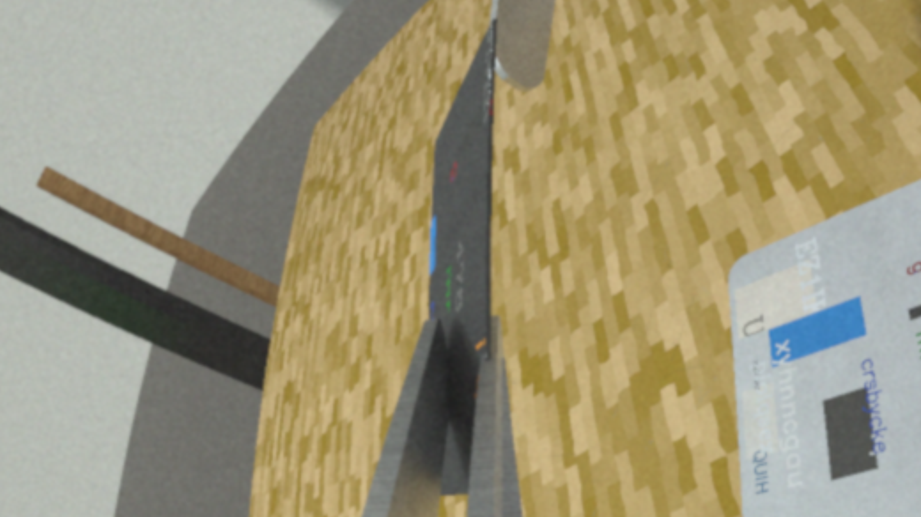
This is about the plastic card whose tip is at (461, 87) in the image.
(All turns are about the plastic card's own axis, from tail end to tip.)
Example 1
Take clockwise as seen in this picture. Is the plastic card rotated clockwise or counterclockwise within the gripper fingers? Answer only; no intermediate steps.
clockwise
